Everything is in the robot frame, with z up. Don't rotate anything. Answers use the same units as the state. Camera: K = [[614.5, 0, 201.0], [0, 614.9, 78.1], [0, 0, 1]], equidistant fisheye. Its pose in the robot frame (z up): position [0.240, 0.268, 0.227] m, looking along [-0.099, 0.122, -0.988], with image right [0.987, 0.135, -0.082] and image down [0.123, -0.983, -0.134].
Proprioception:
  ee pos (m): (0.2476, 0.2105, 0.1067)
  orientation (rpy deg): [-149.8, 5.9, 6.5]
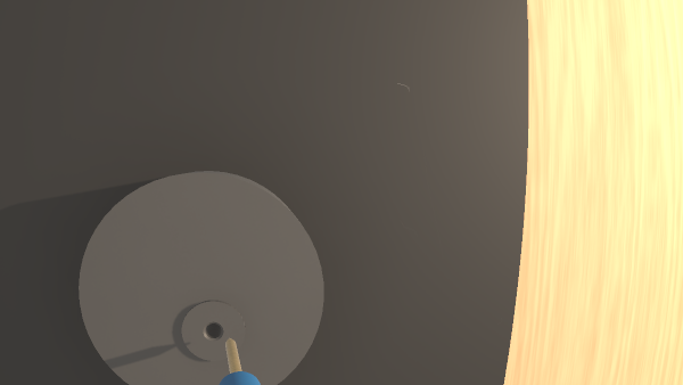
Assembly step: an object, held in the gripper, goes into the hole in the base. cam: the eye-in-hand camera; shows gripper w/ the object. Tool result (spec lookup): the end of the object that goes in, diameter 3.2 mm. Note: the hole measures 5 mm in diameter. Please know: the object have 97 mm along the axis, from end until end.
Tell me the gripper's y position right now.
0.2105

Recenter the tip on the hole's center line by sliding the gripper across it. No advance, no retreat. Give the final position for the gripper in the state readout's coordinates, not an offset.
(0.2423, 0.2099, 0.1067)

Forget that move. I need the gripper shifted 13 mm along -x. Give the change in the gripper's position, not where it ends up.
(-0.0130, 0.0000, 0.0000)
